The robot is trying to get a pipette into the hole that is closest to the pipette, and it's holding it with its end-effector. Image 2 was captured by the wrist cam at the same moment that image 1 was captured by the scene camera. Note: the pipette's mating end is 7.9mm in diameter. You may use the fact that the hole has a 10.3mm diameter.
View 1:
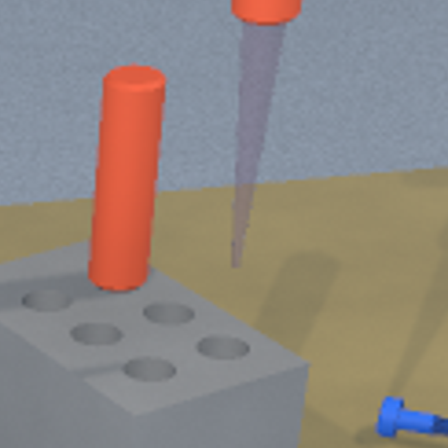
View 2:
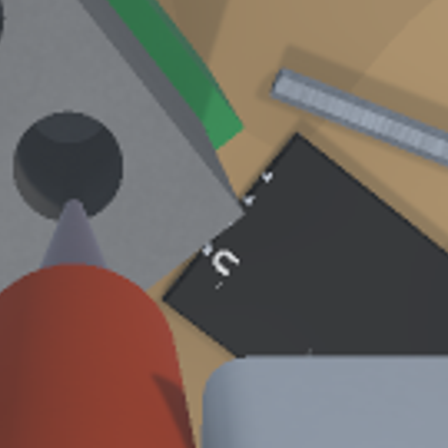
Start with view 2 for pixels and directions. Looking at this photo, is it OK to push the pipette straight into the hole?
Yes. It's lined up and straight, so guide it straight in.
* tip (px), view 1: [235, 265]
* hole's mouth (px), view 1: [222, 347]
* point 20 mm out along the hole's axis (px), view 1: [233, 253]
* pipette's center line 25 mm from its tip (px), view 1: [250, 141]
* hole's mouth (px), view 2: [68, 167]
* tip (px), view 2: [73, 209]
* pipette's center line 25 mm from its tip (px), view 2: [73, 273]
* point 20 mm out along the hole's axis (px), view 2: [67, 207]
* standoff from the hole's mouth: 0.0178 m
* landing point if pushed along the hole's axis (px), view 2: [73, 173]
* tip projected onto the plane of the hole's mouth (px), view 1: [225, 349]
